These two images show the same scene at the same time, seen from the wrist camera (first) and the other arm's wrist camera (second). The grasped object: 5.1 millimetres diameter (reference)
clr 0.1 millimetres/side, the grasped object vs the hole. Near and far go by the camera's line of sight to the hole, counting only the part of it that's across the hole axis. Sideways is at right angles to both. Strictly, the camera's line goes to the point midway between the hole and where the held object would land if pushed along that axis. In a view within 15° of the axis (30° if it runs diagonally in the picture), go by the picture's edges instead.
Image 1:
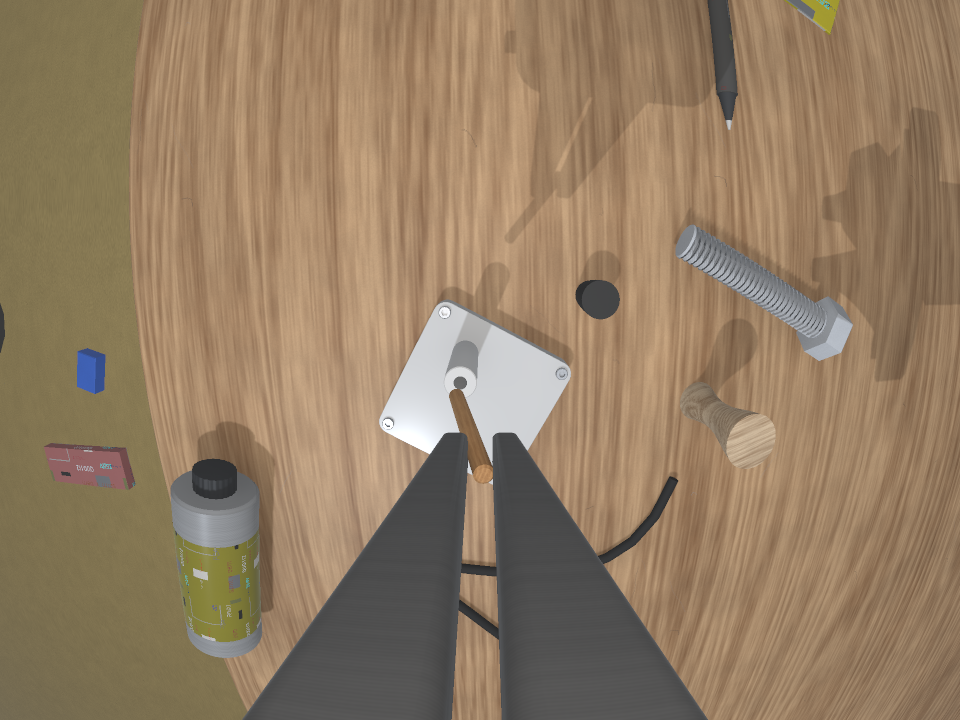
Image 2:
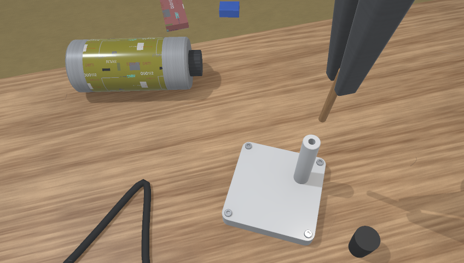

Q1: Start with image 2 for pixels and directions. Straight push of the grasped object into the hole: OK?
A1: No. Tilt the grasped object's back end 2.8 deg left and 9.3 deg away from the camera, pivoting on its tip. Move the grasped object 2.2 mm left and 1.6 mm towards the camera. Then slide it straight in.
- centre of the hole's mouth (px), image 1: x=460, y=382
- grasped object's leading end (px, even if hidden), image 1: x=456, y=395
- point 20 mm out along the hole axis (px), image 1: x=457, y=397
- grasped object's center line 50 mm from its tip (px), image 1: x=478, y=460
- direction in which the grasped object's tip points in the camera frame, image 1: [-0.15, -0.26, 0.95]
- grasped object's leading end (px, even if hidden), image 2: x=322, y=119
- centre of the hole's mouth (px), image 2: x=311, y=141
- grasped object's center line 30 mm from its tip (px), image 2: x=331, y=97
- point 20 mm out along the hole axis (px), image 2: x=316, y=126
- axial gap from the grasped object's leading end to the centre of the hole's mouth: 26.9 mm
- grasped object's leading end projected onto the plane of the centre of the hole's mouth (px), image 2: x=315, y=140
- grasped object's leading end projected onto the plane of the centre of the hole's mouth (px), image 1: x=459, y=376

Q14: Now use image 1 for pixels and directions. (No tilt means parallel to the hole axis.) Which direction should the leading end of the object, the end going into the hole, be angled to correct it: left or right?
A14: right

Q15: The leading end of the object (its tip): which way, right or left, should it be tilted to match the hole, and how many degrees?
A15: Right, 9.3°

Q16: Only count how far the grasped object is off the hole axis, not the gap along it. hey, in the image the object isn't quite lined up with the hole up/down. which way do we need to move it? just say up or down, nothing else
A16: down

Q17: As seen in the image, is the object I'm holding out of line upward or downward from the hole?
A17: upward

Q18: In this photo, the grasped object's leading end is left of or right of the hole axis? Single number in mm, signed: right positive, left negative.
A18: -0.1
